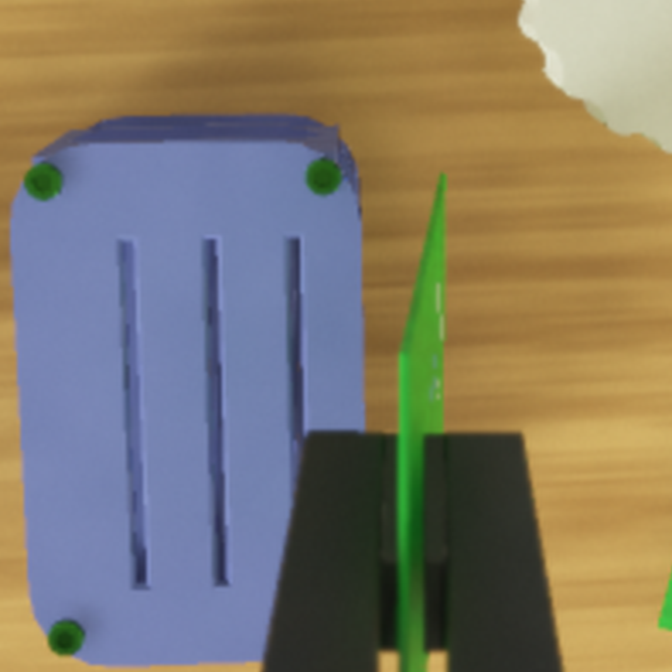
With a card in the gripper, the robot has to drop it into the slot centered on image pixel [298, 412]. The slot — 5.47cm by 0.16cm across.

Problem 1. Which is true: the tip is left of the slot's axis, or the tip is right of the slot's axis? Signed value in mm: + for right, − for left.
22

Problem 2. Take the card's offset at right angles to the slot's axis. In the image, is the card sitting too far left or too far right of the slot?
Right

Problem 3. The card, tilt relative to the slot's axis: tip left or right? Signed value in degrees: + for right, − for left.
5

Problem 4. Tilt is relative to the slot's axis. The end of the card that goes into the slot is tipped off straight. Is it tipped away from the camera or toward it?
toward

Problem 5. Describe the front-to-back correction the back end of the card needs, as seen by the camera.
Leaning toward the camera

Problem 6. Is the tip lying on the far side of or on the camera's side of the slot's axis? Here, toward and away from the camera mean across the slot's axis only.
camera's side

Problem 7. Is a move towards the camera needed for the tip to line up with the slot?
no

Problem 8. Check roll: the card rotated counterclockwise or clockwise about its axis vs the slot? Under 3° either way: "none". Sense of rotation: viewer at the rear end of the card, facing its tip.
none
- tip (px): [441, 353]
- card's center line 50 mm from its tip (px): [423, 483]
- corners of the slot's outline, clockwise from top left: [288, 243], [299, 243], [307, 576], [297, 576]
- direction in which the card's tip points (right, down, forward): [0.03, -0.19, 0.98]
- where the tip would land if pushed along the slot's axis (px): [436, 332]
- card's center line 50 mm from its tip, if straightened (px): [463, 467]
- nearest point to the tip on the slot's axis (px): [295, 437]
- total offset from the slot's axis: 25 mm
